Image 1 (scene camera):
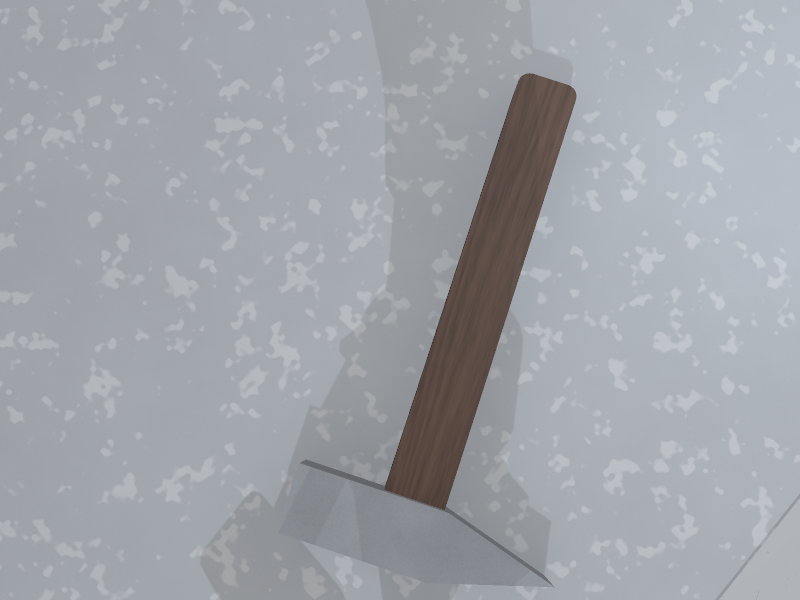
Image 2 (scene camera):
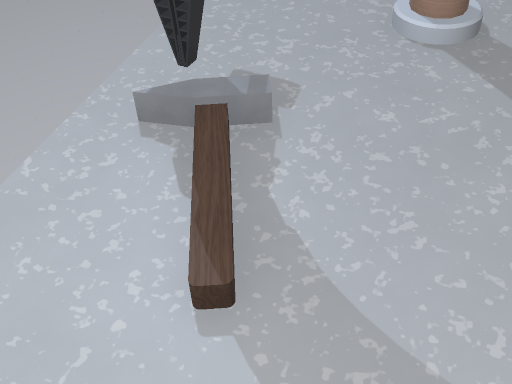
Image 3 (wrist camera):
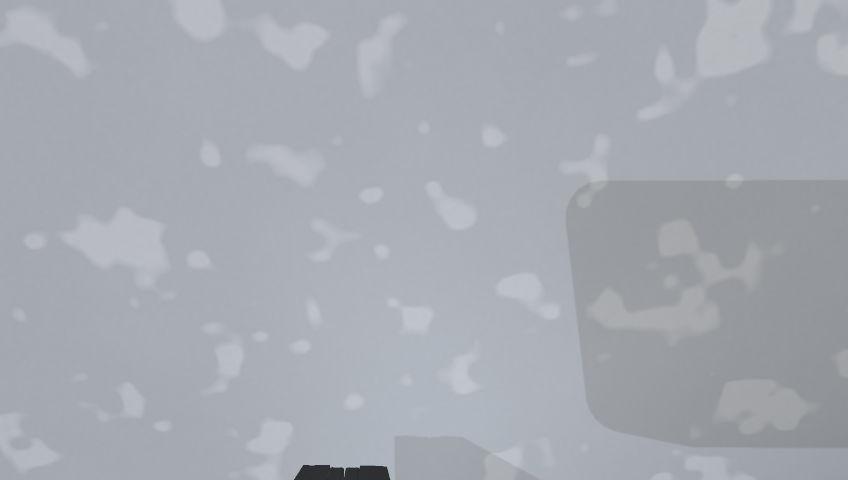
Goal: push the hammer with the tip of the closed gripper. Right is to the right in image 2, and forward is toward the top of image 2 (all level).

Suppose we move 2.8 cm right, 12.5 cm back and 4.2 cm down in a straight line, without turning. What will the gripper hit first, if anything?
The hammer
